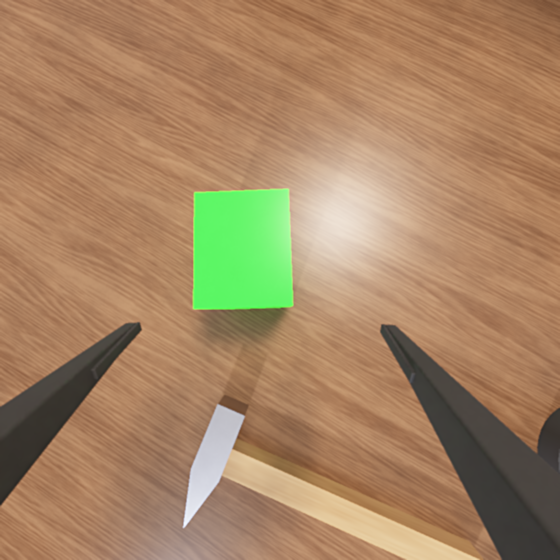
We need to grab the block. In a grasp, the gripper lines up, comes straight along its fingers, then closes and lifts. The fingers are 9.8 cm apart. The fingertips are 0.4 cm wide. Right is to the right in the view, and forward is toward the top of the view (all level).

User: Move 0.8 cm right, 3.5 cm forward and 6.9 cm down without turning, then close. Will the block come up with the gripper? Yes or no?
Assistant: No
